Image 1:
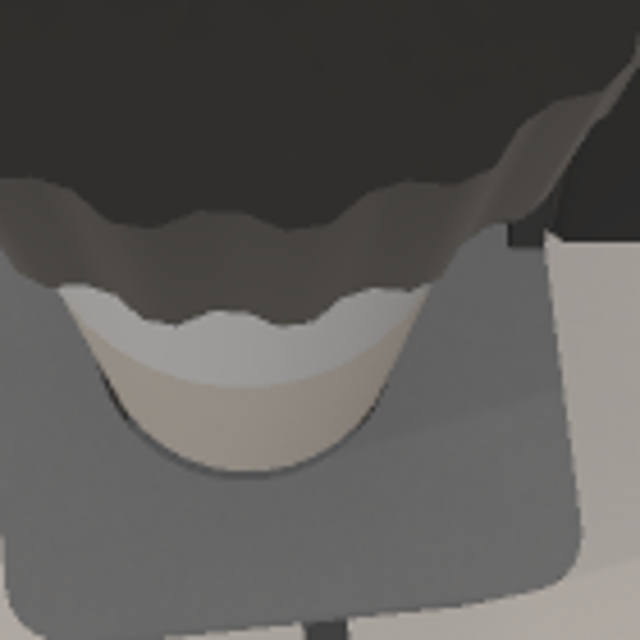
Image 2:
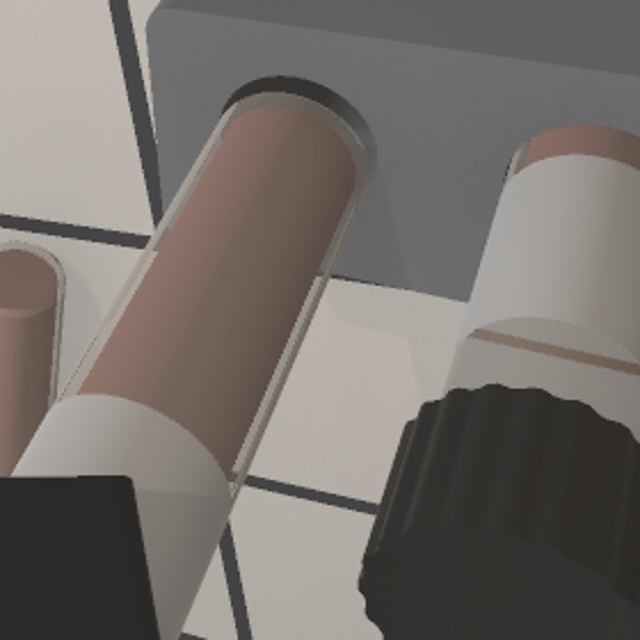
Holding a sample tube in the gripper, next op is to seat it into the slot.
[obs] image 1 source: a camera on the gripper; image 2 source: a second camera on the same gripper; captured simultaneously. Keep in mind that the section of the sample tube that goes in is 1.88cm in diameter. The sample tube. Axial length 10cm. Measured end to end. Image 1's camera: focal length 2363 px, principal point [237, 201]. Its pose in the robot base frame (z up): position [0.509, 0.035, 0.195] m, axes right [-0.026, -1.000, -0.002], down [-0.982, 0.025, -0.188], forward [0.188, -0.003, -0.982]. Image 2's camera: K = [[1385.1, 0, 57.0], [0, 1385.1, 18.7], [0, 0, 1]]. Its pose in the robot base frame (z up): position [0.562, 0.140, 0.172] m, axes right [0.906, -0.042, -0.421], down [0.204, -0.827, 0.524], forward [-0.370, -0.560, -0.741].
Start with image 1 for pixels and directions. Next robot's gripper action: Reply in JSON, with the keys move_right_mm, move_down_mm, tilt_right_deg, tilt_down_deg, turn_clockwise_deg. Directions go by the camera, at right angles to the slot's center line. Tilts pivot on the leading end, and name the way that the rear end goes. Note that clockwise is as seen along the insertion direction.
{"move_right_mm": -0.2, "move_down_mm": 0.1, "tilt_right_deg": 0, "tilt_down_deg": 0, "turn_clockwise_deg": 0}
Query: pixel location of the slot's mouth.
[245, 328]
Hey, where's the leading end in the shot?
[247, 323]
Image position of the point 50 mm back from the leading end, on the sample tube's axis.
[242, 163]
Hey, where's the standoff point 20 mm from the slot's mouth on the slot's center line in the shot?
[246, 280]
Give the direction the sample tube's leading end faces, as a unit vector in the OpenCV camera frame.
[0.01, 0.19, 0.98]
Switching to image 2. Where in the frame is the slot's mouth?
[296, 143]
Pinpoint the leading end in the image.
[293, 153]
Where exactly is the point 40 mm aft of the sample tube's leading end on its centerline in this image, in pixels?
[170, 397]
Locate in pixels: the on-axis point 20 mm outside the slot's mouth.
[242, 252]
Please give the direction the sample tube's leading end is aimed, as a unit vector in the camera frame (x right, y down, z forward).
[0.42, -0.52, 0.74]
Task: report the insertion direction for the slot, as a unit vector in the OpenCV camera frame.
[0.42, -0.52, 0.74]
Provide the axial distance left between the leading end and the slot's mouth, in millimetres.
1.8 mm
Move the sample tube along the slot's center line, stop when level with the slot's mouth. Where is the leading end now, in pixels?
[297, 144]
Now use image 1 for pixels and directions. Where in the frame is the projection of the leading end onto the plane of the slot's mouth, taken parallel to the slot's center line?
[247, 327]
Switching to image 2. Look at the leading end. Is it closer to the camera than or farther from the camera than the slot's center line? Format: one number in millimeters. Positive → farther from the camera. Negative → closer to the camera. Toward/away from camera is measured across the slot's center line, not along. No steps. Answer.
0.1
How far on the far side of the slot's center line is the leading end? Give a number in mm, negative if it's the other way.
0.1
